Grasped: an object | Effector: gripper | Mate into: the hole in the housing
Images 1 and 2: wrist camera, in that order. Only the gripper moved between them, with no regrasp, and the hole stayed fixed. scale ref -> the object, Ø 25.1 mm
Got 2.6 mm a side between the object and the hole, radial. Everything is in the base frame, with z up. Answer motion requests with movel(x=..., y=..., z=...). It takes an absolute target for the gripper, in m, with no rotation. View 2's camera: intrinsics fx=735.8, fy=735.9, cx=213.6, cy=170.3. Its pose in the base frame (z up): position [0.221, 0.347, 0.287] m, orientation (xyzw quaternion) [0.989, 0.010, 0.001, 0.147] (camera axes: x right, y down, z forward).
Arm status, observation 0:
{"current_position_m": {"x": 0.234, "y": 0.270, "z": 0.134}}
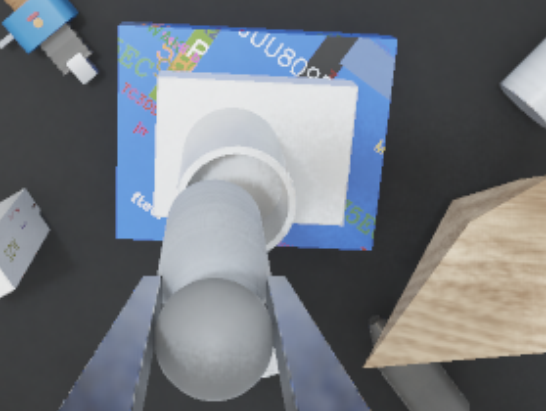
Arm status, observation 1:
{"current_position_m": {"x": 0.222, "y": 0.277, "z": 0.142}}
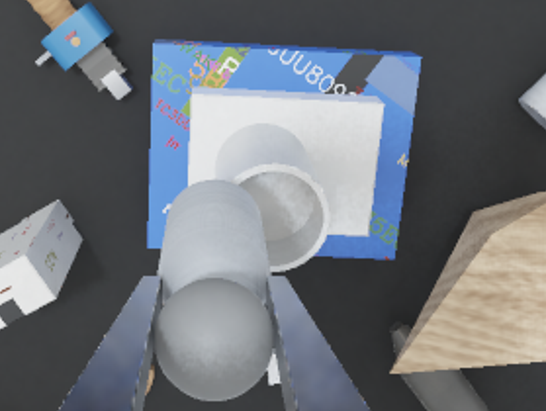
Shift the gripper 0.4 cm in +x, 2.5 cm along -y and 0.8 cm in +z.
movel(x=0.226, y=0.252, z=0.150)
